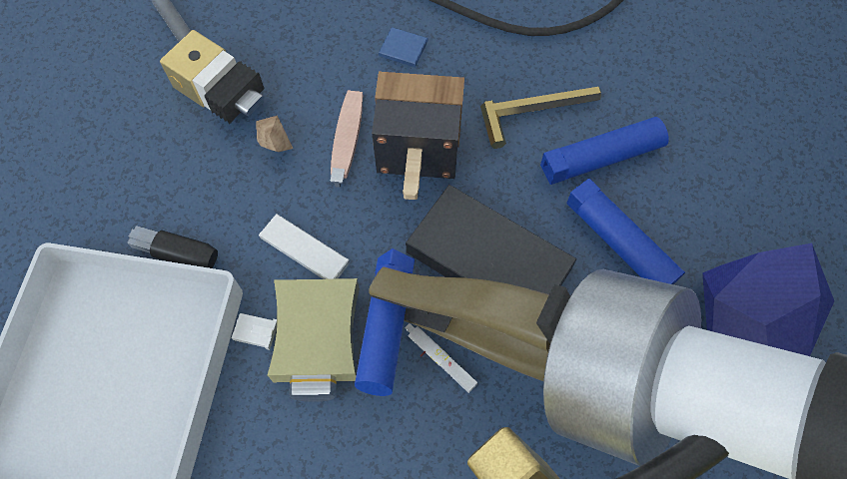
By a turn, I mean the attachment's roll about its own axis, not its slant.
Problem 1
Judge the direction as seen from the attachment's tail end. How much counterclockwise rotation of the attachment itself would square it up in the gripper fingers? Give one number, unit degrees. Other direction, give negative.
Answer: -28.4

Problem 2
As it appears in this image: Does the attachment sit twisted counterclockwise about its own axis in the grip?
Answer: Yes
